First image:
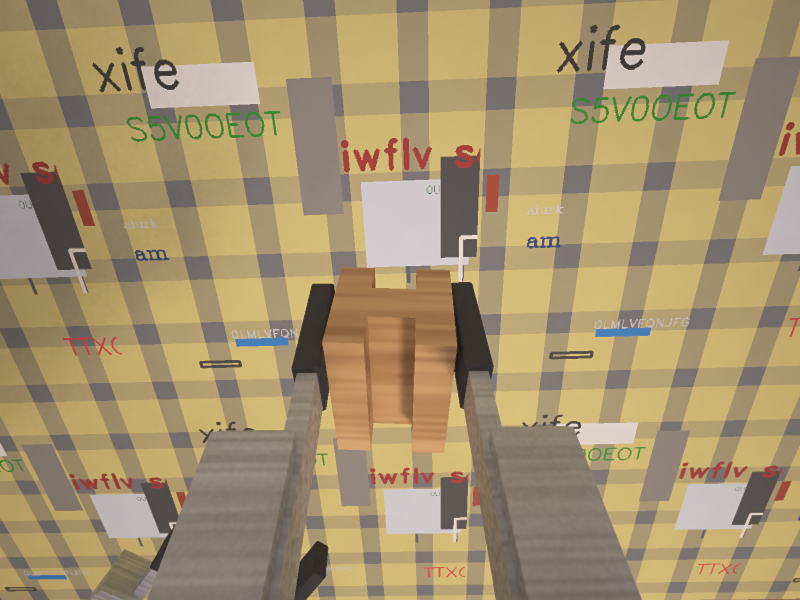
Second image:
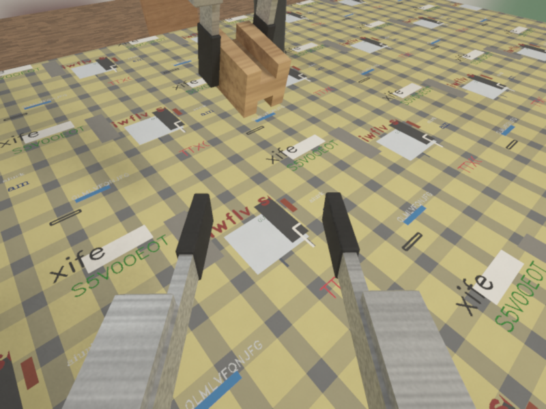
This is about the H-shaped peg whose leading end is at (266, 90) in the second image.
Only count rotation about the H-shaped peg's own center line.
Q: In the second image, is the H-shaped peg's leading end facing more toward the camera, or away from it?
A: toward

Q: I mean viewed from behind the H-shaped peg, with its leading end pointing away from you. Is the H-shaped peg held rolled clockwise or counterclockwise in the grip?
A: clockwise

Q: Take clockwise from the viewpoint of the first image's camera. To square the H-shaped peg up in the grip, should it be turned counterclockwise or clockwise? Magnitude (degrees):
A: counterclockwise, 3°

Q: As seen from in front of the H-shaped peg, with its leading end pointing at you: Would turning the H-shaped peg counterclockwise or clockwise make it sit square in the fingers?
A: clockwise

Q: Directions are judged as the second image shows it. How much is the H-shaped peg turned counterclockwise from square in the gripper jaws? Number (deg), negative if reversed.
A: 3
